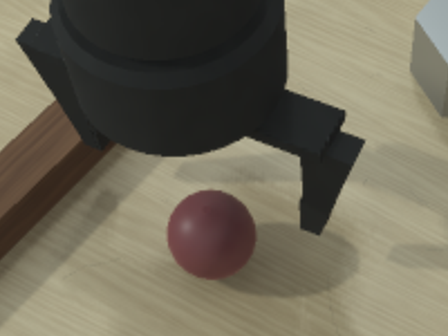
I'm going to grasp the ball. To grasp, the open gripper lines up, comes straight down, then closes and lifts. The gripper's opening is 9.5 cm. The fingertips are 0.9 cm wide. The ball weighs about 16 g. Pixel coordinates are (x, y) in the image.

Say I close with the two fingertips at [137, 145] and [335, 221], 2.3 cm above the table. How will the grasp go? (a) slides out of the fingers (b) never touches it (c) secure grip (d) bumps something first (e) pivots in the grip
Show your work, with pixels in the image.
Way in: clear.
Between the pads: nothing. They close 0.2 cm to the side of it.
Answer: b
